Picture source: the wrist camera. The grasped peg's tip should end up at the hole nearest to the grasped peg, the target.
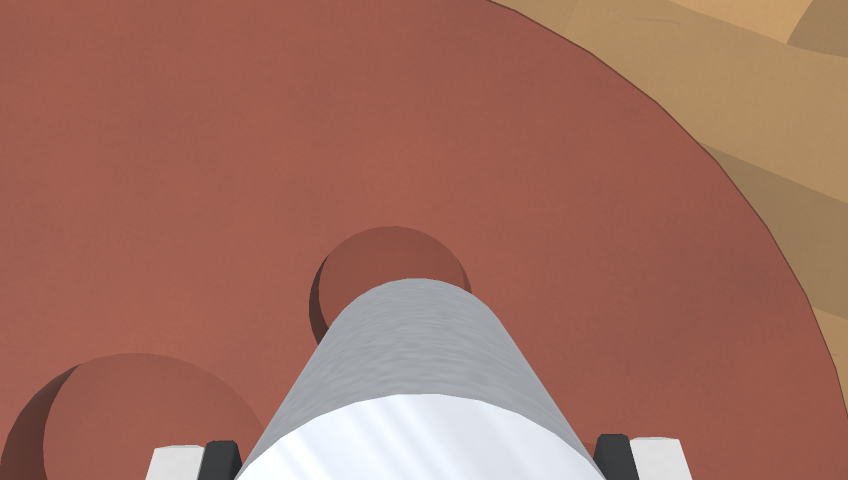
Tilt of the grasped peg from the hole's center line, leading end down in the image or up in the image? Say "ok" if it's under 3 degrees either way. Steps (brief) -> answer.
Leading end at (417, 378)
30 mm back along its center line: (418, 453)
If it were straight, that would be at (425, 463)
The difference has a component of 10.3 px up in the image
At about 9.93 px/mm, that's 10.3 / 9.93 = 1.0 mm
Its tail end leans asin(1.0 / 30) = 2° that way, so its leading end points down in the image
Final answer: ok
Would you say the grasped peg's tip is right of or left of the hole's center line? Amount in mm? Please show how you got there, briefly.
Leading end at (417, 378), hole at (391, 308)
Gap along the axis ≈ 41.0 mm
Pushed straight in, it lands at (411, 319)
Its miss has a component of 19.9 px right
Scale that way ≈ 5.28 px/mm
Offset = 19.9 / 5.28 = 3.8 mm
Final answer: Right, 3.8 mm
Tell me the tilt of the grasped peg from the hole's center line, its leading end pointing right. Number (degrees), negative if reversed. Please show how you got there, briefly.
Leading end at (417, 378)
30 mm back along its center line: (418, 453)
If it were straight, that would be at (425, 463)
The difference has a component of 7.0 px left
At about 10.25 px/mm, that's 7.0 / 10.25 = 0.7 mm
Its tail end leans asin(0.7 / 30) = 1° that way, so its leading end points right
Final answer: 1
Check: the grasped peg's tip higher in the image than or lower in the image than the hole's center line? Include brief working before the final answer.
Leading end at (417, 378), hole at (391, 308)
Gap along the axis ≈ 41.0 mm
Pushed straight in, it lands at (411, 319)
Its miss has a component of 11.2 px down in the image
Scale that way ≈ 5.2 px/mm
Offset = 11.2 / 5.2 = 2.2 mm
Final answer: Lower
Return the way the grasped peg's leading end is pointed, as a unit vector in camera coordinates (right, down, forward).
[-0.01, -0.06, 1.00]
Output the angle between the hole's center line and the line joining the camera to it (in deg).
11 degrees
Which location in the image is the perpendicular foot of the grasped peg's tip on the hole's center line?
(389, 363)
